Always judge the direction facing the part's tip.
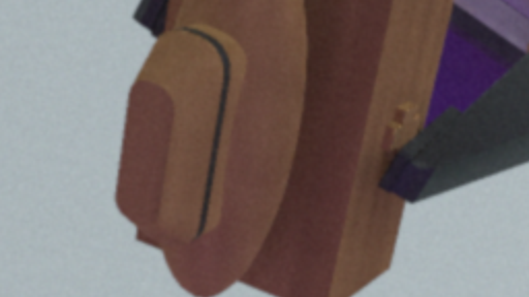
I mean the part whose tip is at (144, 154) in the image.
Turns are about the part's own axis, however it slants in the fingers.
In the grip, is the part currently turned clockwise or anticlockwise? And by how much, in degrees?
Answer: 17° anticlockwise

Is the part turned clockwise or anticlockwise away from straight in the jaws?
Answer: Anticlockwise
